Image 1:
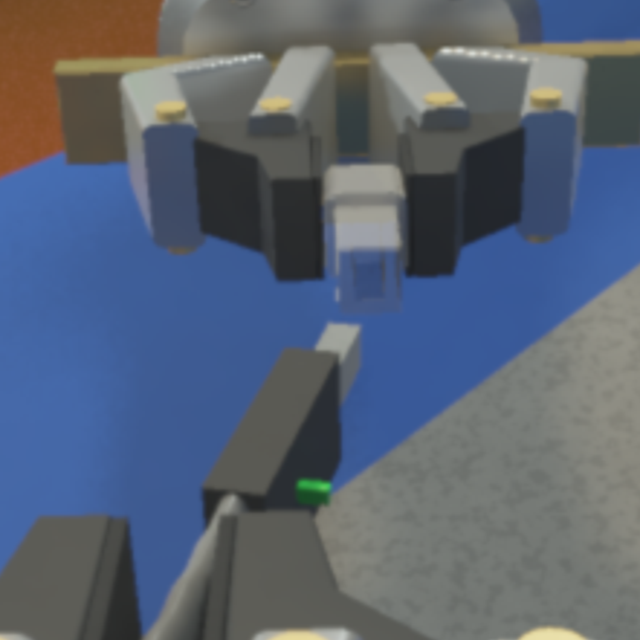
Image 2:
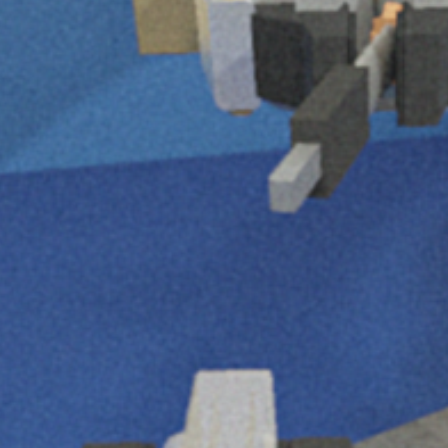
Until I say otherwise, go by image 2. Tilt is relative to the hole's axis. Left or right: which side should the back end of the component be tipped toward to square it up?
Left

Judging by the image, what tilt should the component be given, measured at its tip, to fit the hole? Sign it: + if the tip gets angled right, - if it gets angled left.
14.7°

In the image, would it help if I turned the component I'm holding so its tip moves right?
Yes

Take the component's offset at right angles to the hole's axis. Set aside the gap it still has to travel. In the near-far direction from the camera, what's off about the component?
It's too near the camera.

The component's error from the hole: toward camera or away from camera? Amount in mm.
Toward camera, 10.3 mm.

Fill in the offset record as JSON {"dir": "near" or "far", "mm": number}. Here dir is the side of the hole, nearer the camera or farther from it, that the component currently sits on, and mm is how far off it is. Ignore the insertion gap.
{"dir": "near", "mm": 10.3}

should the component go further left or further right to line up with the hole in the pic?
further left

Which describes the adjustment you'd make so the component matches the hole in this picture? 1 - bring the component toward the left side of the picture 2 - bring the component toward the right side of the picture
1

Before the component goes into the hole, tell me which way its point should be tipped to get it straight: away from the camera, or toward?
Toward
